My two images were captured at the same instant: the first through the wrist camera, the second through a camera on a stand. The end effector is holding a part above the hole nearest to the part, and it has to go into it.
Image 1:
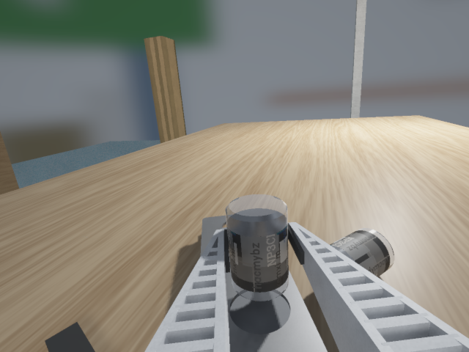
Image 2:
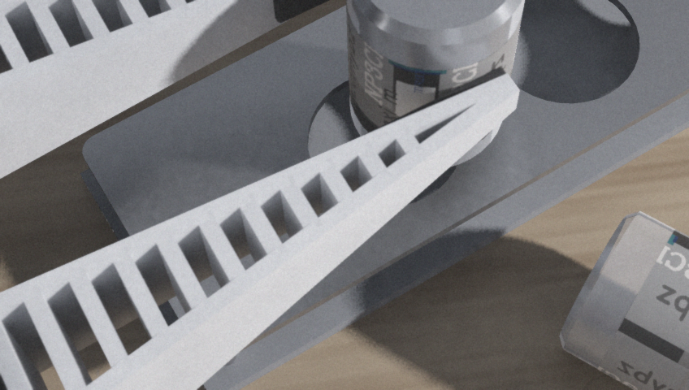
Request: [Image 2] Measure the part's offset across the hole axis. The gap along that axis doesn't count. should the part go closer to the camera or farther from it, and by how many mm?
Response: closer to the camera, 3 mm
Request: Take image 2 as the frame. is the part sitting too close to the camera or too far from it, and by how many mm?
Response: too far from the camera, 3 mm
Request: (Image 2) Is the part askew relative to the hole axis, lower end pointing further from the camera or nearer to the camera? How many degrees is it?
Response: 0 degrees
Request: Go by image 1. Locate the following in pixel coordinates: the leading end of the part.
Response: [260, 282]
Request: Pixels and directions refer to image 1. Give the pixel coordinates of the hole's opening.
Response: [259, 307]
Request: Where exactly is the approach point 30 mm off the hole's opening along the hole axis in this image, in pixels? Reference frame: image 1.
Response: [257, 262]
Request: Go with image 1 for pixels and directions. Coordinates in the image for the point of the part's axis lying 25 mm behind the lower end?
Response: [258, 245]
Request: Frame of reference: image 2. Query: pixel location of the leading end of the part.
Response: [426, 106]
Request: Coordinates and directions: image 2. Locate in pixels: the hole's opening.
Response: [385, 137]
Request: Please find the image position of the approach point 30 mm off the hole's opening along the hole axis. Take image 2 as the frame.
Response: [386, 64]
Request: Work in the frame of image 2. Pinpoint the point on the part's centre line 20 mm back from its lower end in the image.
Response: [430, 55]
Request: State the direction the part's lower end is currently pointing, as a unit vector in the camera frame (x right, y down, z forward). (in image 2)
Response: [0.02, 0.45, 0.89]
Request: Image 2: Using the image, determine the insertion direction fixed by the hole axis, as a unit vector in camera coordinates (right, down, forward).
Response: [0.02, 0.45, 0.89]
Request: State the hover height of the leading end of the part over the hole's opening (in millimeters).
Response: 9
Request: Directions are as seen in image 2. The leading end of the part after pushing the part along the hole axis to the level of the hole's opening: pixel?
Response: [425, 127]
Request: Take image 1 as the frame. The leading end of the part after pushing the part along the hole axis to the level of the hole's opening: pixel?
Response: [260, 295]
